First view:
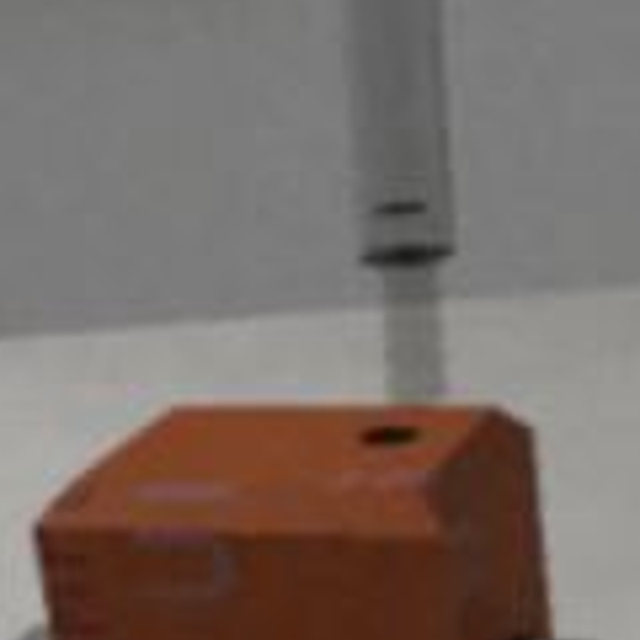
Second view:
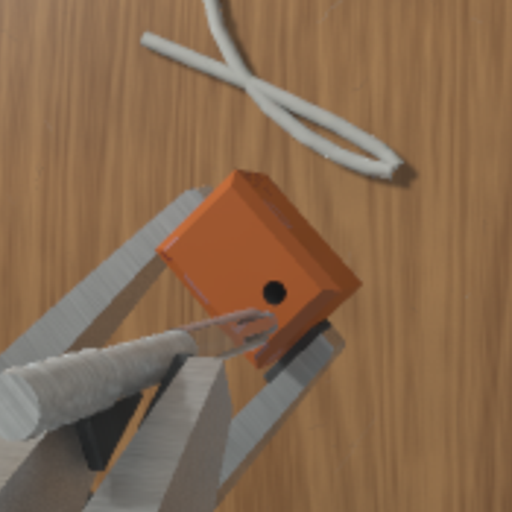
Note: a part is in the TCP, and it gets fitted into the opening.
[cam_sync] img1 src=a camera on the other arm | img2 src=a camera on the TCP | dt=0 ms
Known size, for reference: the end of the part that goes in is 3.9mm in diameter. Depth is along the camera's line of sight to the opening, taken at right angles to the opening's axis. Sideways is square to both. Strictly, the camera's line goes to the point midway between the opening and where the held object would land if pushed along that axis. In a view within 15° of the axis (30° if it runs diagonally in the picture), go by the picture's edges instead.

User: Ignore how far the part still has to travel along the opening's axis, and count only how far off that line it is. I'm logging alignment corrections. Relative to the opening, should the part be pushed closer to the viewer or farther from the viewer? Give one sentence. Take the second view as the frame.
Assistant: It should be pushed closer to the viewer.
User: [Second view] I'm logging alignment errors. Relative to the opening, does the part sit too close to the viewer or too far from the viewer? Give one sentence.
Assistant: It sits too far from the viewer.
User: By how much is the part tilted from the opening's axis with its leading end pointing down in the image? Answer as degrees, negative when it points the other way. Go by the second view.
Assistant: 0
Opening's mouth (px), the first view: (389, 435)
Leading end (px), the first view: (418, 398)
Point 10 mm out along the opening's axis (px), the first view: (375, 288)
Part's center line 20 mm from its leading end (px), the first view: (393, 85)
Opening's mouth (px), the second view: (274, 292)
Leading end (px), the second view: (268, 323)
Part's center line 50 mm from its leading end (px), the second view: (160, 358)
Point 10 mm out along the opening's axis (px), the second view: (258, 296)
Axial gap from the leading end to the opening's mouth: 3.7 mm
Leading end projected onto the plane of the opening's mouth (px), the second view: (273, 321)
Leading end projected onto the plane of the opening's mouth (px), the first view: (423, 453)
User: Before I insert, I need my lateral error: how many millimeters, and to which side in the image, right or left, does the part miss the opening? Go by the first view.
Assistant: 2.1 mm, right
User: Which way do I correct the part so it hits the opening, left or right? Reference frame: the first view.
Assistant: left
